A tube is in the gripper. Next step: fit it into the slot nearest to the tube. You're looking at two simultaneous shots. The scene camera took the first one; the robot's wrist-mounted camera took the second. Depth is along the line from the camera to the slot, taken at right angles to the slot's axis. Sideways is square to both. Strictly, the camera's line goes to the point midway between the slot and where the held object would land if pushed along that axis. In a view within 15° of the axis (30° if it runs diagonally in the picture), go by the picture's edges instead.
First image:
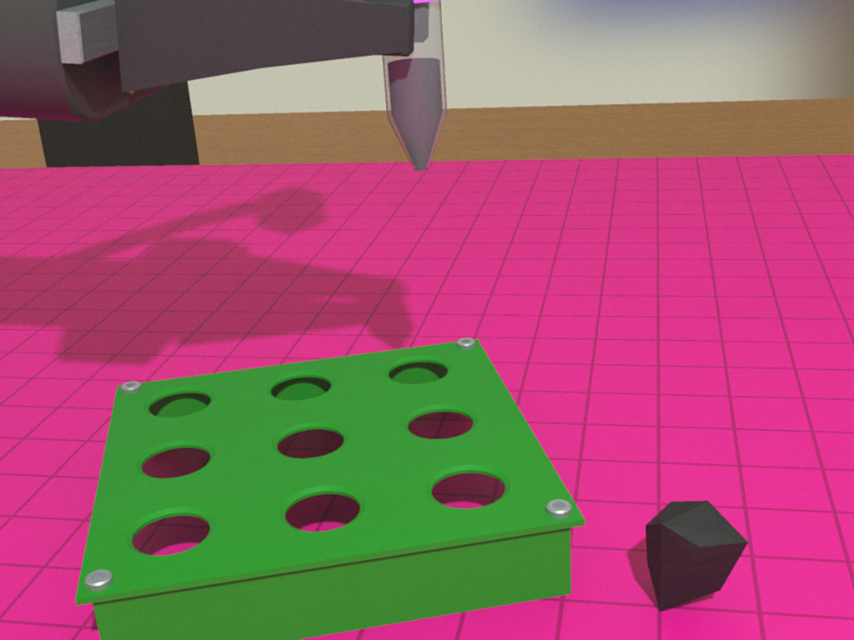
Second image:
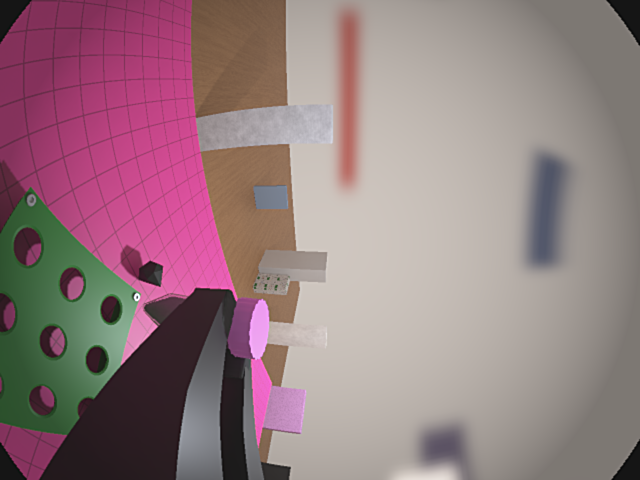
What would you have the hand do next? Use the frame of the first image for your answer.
Shift the tube 1.5 mm to the near side. Then slide it straight in.
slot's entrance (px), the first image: (440, 421)
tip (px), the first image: (420, 168)
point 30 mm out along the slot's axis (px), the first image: (434, 334)
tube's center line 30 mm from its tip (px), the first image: (413, 65)
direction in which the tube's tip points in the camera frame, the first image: [0.07, 0.93, 0.37]
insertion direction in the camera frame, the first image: [0.06, 0.93, 0.37]
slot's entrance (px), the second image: (72, 283)
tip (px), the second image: (145, 307)
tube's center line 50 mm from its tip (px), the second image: (245, 327)
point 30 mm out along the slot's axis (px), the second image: (92, 291)
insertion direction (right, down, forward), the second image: [-1.00, -0.03, 0.07]
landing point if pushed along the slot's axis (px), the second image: (70, 283)
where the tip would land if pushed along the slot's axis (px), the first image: (437, 419)

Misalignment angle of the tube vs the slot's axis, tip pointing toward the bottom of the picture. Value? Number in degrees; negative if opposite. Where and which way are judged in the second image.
0
